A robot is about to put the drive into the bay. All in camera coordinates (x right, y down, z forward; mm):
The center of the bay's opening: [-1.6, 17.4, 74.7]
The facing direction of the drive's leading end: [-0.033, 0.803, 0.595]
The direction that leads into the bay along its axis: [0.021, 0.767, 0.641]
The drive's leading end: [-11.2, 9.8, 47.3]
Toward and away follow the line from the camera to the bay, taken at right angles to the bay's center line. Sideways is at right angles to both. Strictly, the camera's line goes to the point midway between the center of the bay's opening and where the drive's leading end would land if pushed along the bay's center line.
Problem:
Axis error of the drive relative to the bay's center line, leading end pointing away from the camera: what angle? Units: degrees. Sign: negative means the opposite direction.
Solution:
-3

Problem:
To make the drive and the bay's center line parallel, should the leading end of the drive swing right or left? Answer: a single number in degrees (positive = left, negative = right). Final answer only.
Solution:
-4

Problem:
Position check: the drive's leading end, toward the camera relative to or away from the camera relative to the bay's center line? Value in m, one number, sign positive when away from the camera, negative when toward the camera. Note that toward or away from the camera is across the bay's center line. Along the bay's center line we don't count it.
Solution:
-0.014

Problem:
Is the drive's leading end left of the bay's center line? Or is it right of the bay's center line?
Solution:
Left
